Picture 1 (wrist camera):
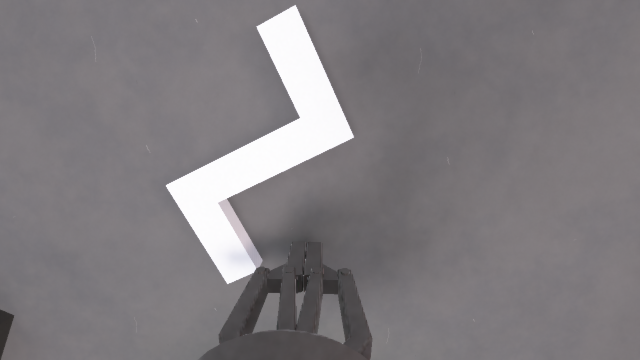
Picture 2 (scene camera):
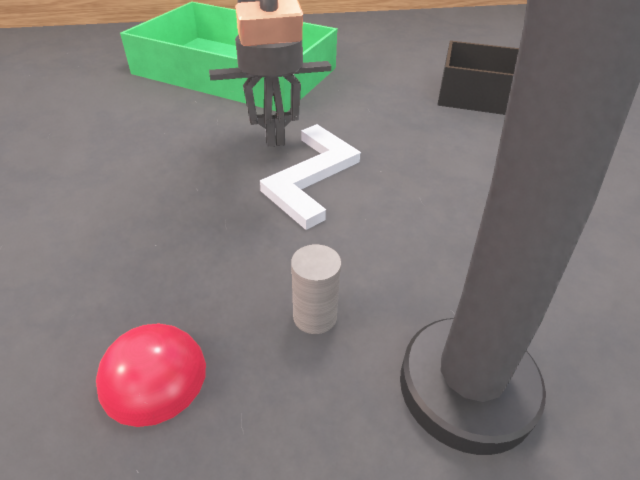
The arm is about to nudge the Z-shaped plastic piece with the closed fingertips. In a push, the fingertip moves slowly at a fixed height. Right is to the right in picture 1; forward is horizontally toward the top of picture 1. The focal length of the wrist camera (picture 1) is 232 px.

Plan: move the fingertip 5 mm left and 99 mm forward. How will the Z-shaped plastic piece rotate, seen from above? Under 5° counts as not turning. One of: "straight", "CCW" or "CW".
CCW

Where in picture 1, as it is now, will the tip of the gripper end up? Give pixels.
(296, 92)
